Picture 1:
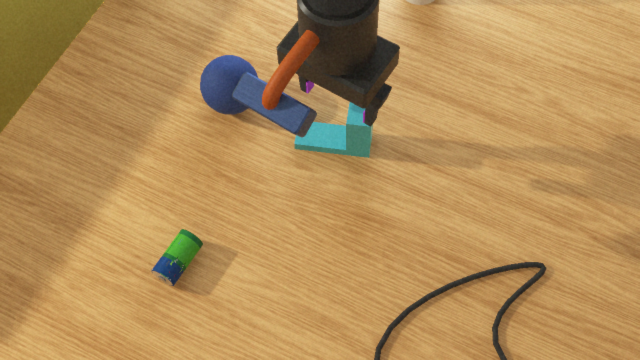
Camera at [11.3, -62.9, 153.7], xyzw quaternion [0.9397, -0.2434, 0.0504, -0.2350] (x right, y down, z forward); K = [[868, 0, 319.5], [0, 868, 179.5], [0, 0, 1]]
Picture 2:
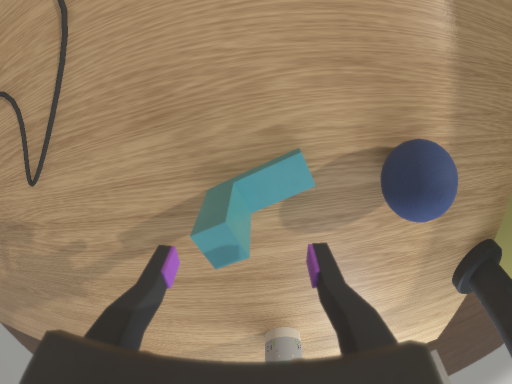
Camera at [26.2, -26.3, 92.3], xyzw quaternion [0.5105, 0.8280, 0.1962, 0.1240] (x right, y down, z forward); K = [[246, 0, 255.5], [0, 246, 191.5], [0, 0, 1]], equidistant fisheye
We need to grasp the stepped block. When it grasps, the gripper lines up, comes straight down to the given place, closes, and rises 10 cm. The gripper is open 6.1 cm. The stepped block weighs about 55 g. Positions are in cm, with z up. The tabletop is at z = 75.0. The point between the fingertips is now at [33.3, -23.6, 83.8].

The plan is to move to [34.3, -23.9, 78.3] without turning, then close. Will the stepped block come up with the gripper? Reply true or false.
true

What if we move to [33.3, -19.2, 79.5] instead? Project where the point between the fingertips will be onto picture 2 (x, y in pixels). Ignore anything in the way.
[306, 233]
